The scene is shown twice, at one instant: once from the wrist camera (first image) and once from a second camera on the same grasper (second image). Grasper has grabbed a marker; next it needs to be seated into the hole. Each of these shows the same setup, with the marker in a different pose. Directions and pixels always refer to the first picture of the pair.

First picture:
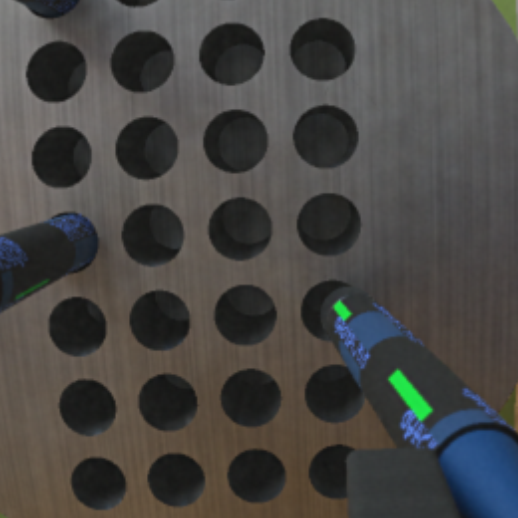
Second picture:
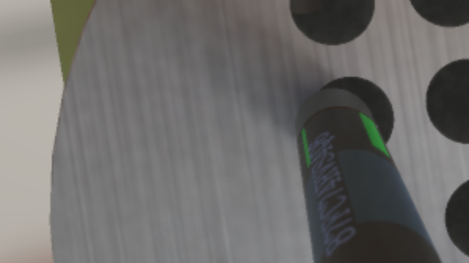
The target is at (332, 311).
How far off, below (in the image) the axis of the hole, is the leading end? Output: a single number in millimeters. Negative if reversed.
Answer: 0.1

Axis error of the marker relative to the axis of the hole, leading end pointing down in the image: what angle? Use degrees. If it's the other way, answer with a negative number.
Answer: 0.4

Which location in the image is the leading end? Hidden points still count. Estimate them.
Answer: (347, 313)

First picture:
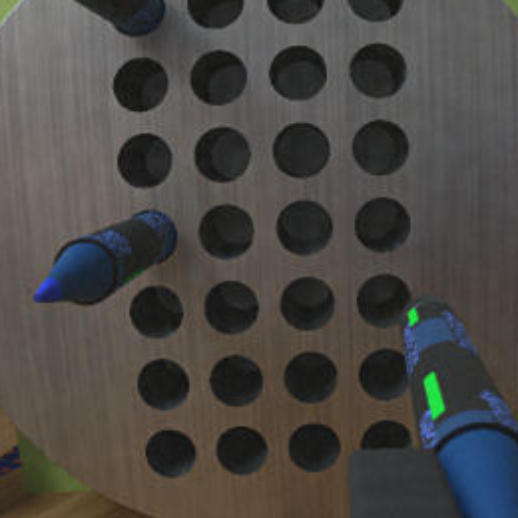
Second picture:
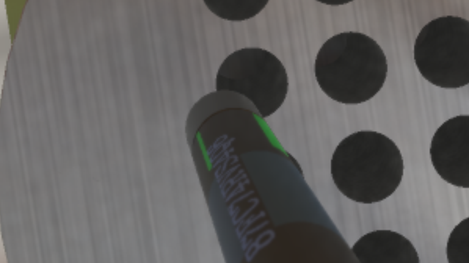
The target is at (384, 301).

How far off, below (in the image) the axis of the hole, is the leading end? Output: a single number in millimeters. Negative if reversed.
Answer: -0.2

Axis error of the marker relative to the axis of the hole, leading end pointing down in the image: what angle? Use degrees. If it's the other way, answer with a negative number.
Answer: 1.5

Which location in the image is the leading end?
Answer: (427, 321)

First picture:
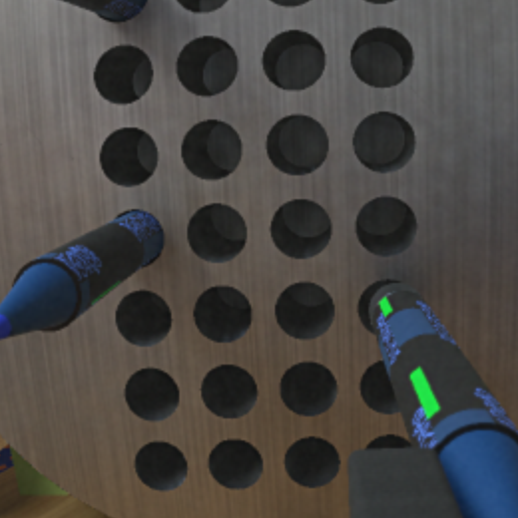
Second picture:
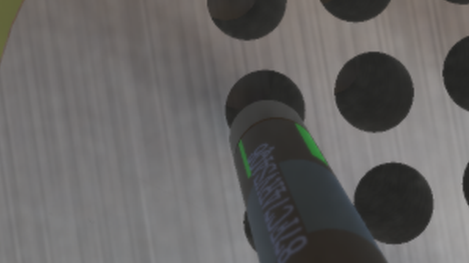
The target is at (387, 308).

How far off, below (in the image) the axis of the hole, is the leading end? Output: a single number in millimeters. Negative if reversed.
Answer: -2.2

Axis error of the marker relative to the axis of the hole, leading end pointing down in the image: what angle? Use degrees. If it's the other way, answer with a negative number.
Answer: 2.6

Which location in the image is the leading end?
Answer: (396, 309)

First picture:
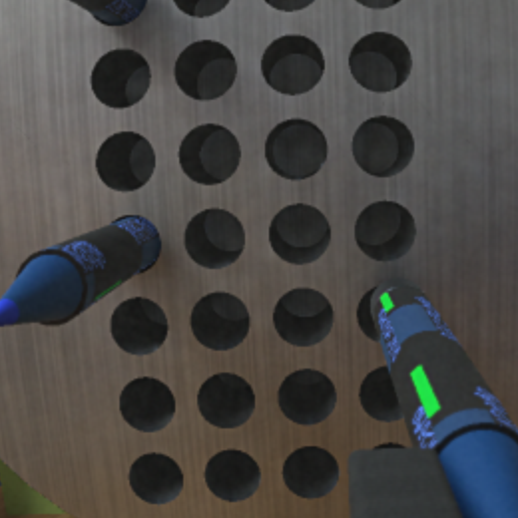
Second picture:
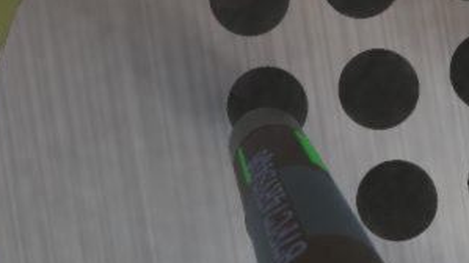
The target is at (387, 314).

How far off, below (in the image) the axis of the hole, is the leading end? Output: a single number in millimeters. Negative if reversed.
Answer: -4.0

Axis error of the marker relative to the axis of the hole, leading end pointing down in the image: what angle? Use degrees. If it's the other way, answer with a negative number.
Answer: -0.7

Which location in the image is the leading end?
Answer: (398, 304)
